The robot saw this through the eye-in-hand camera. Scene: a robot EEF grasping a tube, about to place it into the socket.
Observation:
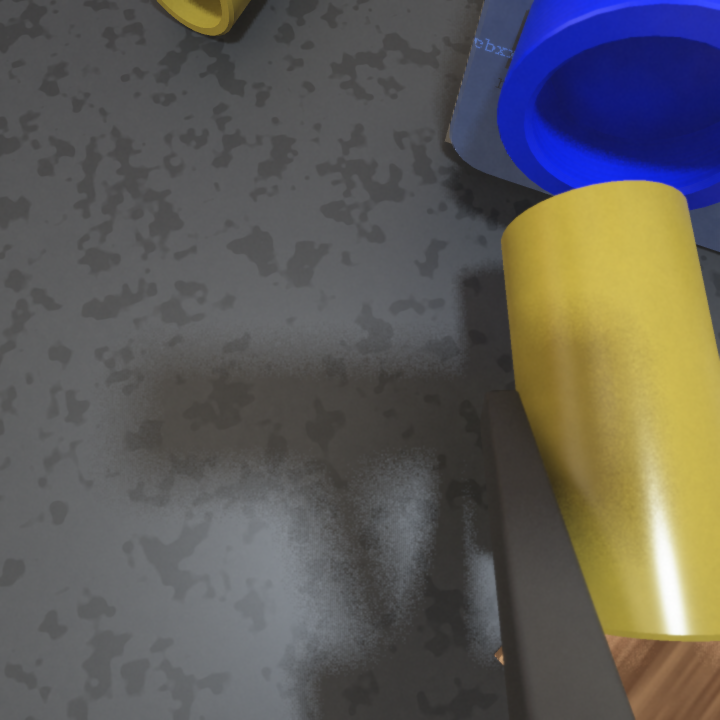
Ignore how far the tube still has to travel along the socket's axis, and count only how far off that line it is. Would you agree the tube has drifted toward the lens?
No

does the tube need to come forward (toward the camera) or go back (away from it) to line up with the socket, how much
forward, 9 mm

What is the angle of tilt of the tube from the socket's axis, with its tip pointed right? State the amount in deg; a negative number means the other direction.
-21.0

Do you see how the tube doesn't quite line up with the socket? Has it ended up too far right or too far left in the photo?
It's ended up too far left.

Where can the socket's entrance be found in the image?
(634, 132)

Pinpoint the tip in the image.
(588, 230)

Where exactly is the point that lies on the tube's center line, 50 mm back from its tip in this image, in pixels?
(634, 535)

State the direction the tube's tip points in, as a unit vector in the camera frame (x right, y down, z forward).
[-0.02, -0.97, 0.26]

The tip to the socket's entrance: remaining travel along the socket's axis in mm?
13 mm

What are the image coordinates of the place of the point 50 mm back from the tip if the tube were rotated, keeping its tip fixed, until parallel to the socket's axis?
(506, 513)

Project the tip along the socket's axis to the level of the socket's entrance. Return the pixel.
(607, 166)

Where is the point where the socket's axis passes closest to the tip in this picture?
(614, 202)
